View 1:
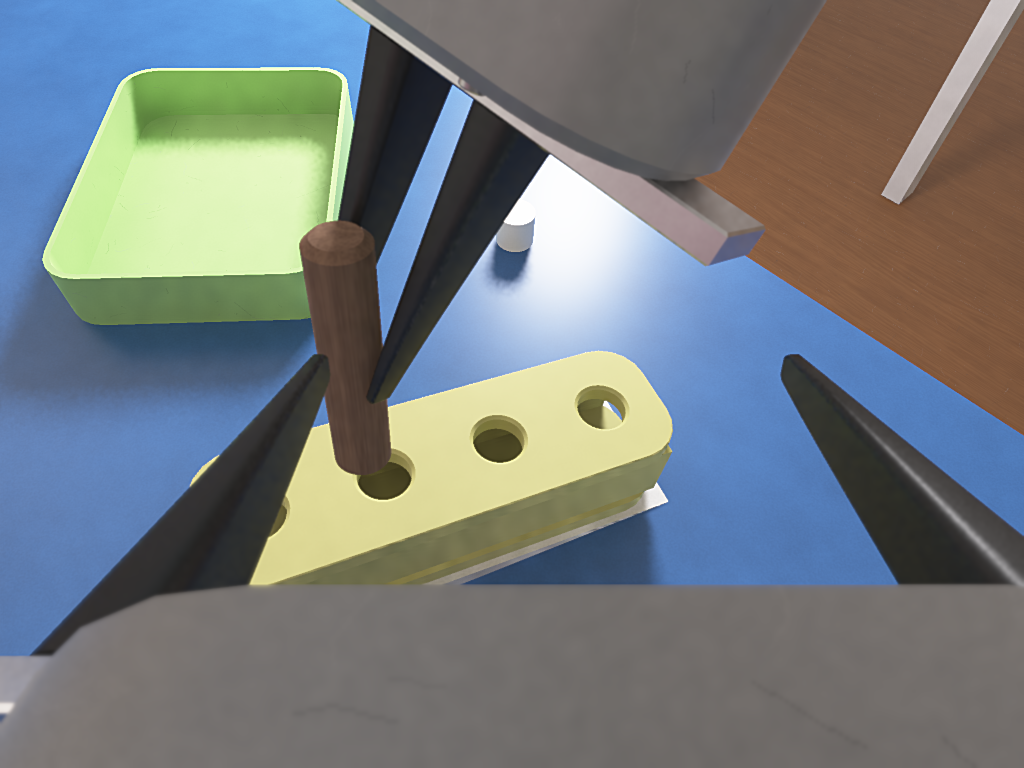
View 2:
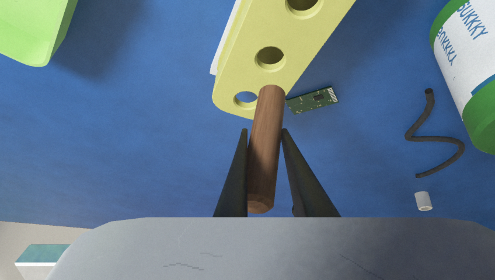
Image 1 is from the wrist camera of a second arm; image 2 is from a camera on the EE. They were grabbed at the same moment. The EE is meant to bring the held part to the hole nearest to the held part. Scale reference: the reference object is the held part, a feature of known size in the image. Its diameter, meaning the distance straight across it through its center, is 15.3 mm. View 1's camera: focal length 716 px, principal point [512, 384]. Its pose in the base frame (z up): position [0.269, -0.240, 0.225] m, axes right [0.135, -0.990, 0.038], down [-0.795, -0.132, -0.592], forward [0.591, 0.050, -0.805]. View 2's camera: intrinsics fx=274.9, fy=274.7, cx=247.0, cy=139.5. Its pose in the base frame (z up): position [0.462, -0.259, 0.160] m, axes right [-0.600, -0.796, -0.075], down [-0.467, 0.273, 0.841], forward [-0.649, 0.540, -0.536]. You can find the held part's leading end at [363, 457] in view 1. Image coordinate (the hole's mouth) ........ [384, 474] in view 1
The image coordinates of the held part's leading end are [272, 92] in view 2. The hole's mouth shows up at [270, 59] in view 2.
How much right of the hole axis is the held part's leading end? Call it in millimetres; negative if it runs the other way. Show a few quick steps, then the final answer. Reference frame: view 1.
Tip at [363, 457], hole at [384, 474]
Gap along the axis ≈ 19.7 mm
Pushed straight in, it lands at [367, 492]
Its miss has a component of 18.3 px left
Scale that way ≈ 3.4 px/mm
Offset = 18.3 / 3.4 = 5.4 mm
So: -5.4

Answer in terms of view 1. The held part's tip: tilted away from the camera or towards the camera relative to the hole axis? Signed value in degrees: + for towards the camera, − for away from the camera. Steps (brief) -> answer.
If it were straight, the held part would be seen about 32° from end-on
It's seen about 39° from end-on
Its tail end leans 39 - 32 = 7° away from the camera, so its tip points towards the camera
So: 7

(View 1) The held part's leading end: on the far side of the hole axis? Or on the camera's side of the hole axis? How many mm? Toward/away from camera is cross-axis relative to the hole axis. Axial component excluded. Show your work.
View 1: tip at [363, 457], hole at [384, 474]
View 2: tip at [272, 92], hole at [270, 59]
Let g be the gap along the axis, d the offset away from view 1's camera, and s the offset to the right in view 1
s ≈ -5.4 mm
In view 1 it looks 5.0 mm out along the axis: 0.51 g + 0.86 d + 0.02 s = 5.0
In view 2 it looks 18.1 mm out along the axis: 0.61 g - 0.49 d - 0.62 s = 18.1
Solving: g = 19.6 mm, d = -5.7 mm
So: Camera's side, 5.7 mm

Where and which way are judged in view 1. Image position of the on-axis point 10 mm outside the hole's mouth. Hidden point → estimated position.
[383, 456]

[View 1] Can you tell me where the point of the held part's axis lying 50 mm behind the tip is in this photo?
[346, 317]

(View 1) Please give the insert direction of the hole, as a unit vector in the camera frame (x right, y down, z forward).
[-0.10, 0.61, 0.78]

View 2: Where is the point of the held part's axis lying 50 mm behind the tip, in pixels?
[261, 164]

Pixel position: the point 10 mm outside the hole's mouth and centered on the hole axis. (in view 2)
[270, 71]

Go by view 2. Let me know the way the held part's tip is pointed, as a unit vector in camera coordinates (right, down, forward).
[0.16, -0.76, 0.63]

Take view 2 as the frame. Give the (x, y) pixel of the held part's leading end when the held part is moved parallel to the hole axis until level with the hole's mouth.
[272, 70]

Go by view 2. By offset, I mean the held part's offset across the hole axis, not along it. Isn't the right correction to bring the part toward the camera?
Yes

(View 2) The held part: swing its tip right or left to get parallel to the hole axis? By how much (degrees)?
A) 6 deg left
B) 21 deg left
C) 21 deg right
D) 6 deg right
A
